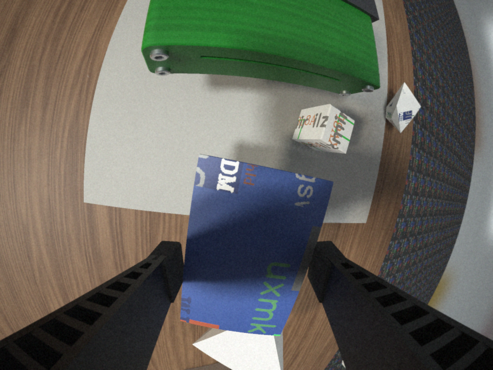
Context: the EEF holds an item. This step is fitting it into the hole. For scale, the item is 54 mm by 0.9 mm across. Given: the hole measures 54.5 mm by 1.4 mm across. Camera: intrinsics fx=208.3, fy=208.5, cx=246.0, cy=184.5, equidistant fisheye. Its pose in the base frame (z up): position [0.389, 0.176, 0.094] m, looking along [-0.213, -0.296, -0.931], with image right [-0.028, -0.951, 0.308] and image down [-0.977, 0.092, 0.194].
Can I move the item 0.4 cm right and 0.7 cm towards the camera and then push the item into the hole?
No. Swing the item's tail end 10.3 deg right and 4.3 deg away from the camera, pivoting on its leading end. Twist it 18.0 deg clockwise, as seen from its tail end. Then make that move, and guide it straight in.
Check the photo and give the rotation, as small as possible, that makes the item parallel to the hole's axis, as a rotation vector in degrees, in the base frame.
[0, 1, 11]
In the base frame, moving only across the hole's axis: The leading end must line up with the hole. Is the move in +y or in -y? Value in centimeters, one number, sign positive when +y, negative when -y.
0.0
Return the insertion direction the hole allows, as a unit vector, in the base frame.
[1.00, -0.04, 0.00]
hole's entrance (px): [281, 66]
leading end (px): [269, 167]
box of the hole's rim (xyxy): [203, 56, 339, 80]
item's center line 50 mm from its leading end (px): [243, 279]
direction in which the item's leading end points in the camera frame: [0.20, -0.97, -0.15]
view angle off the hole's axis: 68.9 deg
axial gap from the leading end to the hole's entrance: 3.7 cm
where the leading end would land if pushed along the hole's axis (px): [270, 72]
